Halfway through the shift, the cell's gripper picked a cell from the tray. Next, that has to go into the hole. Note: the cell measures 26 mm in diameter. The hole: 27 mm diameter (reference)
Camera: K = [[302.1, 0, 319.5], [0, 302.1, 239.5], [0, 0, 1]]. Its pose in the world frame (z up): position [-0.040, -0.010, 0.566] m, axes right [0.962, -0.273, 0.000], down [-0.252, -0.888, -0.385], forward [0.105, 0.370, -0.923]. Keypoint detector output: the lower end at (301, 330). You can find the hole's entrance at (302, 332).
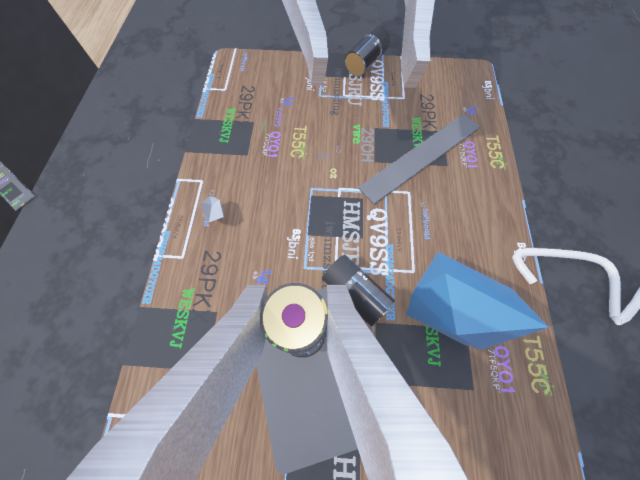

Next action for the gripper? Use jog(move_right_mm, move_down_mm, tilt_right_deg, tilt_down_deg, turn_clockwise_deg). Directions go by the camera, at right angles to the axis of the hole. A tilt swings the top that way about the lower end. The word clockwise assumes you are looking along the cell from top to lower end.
jog(0.0, -0.1, 0, 0, 0)
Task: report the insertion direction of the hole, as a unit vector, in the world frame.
[0.00, 0.00, -1.00]
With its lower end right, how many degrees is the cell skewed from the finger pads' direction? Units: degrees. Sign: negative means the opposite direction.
0
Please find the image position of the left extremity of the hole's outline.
(279, 332)
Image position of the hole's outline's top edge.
(303, 309)
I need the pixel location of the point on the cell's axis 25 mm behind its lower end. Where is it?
(298, 324)
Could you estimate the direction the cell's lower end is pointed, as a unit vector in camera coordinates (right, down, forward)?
[0.00, 0.38, 0.92]
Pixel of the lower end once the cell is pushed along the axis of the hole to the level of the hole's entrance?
(302, 333)
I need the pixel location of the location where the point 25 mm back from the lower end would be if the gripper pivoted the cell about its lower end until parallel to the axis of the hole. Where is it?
(298, 324)
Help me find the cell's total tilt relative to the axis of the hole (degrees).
0
